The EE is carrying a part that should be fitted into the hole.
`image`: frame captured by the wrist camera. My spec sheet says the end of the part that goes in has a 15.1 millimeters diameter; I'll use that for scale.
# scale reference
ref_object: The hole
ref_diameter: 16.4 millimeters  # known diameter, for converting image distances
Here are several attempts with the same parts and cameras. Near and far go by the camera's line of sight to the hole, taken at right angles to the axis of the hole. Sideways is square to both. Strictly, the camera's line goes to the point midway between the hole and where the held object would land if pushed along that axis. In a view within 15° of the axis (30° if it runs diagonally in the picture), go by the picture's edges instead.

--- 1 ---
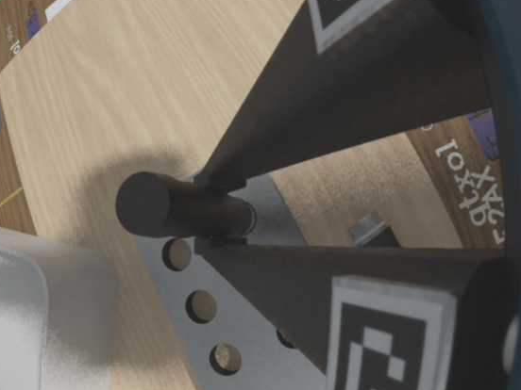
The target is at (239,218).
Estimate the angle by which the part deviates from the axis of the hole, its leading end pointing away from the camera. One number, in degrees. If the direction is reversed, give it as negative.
0
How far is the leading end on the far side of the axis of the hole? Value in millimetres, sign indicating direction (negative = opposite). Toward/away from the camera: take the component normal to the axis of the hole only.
0.0
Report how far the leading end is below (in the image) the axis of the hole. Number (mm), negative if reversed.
0.0

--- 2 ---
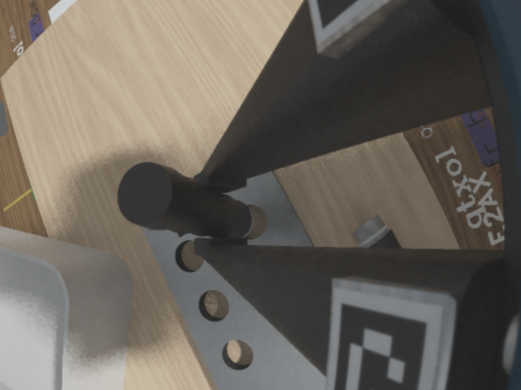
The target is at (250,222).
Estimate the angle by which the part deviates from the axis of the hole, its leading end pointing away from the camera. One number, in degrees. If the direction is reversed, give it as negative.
0
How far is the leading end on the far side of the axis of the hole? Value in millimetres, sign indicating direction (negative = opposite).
2.5
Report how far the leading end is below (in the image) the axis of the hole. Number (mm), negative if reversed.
-0.1

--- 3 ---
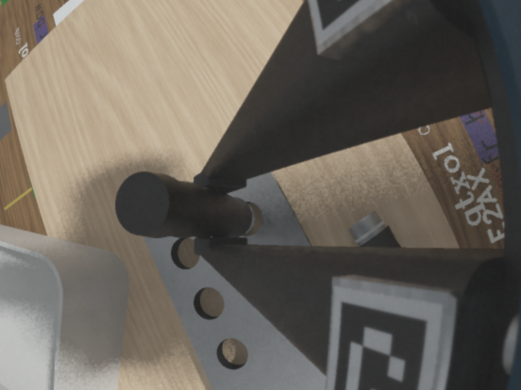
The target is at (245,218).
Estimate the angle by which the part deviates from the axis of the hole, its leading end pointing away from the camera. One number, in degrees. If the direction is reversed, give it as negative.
0
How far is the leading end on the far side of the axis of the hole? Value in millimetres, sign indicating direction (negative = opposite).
0.3
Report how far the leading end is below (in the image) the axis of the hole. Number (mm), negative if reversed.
0.4

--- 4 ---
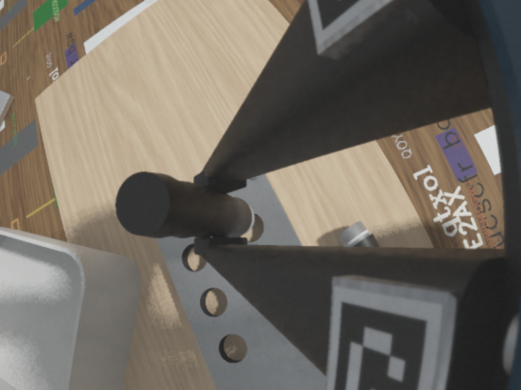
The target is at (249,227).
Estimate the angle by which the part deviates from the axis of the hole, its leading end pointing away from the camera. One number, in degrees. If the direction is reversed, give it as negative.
3
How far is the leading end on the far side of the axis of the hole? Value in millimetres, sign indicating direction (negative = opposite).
-5.4

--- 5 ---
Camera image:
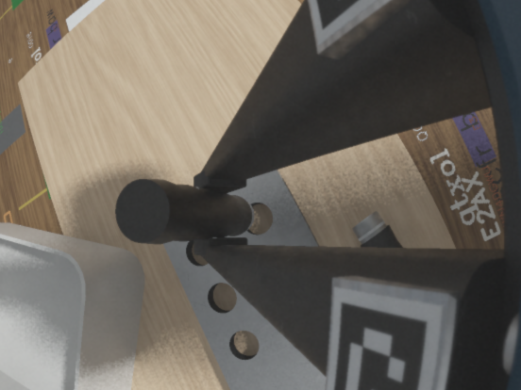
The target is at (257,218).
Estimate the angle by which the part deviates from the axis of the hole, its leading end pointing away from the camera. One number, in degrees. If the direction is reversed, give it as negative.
0
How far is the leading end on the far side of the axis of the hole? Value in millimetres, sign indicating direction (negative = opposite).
2.1
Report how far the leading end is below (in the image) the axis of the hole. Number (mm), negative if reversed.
0.4

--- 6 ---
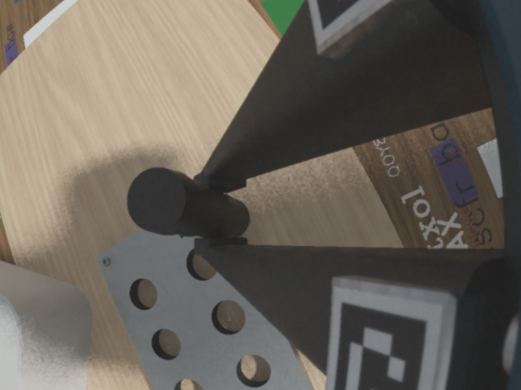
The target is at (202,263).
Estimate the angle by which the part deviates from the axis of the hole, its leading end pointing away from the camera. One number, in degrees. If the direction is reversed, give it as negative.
2
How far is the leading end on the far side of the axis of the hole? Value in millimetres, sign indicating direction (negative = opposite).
-15.9
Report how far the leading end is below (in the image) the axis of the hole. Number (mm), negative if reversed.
-19.6

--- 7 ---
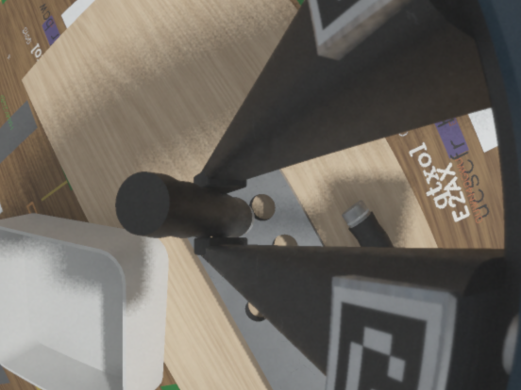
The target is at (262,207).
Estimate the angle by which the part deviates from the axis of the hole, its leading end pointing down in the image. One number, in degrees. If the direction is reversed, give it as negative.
11
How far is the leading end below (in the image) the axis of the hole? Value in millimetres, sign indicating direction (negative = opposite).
-2.6
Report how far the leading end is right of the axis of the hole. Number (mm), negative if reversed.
3.3

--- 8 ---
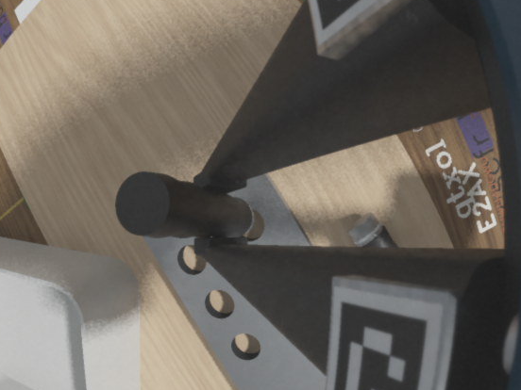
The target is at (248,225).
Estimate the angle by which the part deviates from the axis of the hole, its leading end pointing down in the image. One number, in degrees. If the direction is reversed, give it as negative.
11
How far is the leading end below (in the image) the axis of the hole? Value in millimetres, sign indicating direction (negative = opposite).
-5.6
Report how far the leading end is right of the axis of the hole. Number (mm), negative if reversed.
-0.9
